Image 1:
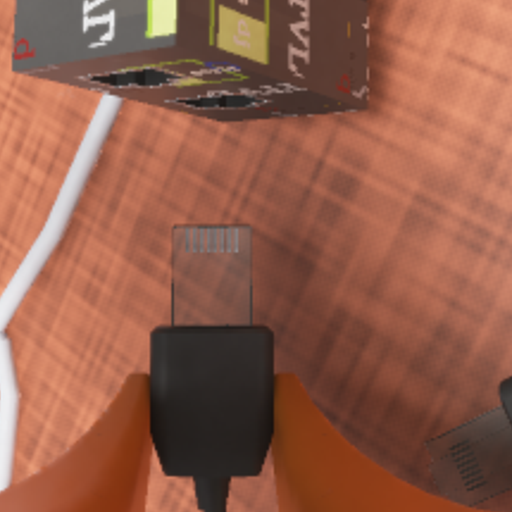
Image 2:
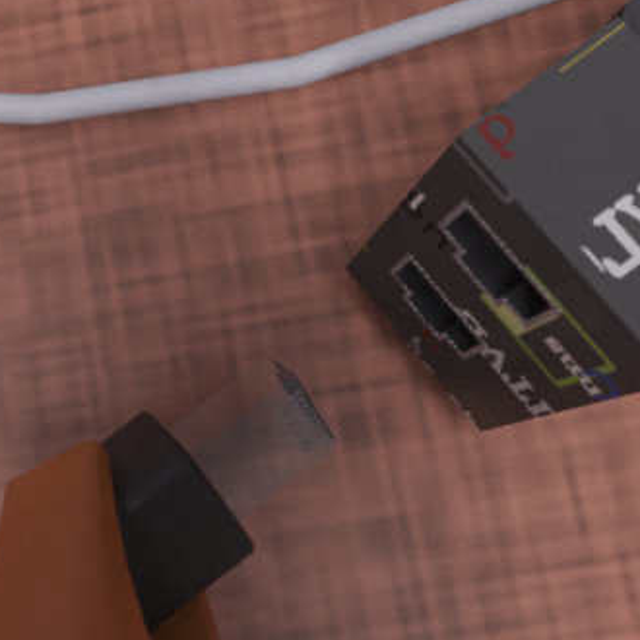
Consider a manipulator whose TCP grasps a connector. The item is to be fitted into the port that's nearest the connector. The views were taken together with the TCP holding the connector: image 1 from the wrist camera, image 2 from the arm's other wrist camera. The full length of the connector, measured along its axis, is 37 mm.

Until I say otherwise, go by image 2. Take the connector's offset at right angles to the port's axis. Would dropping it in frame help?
Yes
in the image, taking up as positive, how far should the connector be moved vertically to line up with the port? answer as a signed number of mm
-0.7 mm
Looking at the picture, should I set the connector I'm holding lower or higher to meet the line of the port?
lower
